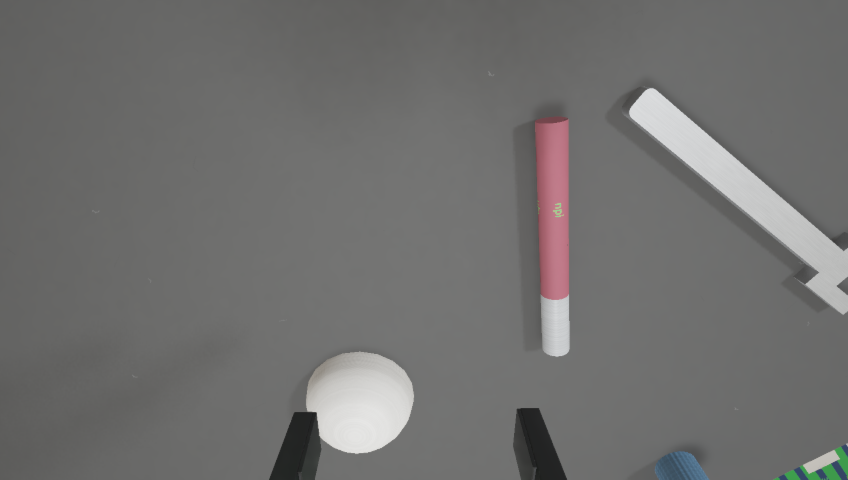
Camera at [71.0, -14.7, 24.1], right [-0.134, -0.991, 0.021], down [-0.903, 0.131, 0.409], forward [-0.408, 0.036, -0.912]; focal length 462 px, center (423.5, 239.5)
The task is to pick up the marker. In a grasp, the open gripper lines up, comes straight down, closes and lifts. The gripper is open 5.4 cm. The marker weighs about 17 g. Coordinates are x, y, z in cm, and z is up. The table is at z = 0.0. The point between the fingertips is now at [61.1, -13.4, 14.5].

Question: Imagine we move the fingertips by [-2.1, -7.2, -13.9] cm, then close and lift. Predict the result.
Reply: It's held firmly, and lifts cleanly.

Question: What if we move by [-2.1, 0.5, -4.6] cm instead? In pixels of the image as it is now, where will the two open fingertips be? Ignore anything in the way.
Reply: [341, 377] and [481, 375]

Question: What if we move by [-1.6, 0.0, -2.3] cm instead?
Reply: [342, 411] and [503, 409]

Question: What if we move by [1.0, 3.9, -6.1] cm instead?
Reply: [245, 300] and [383, 298]

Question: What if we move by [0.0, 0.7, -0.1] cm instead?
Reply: [294, 430] and [488, 427]
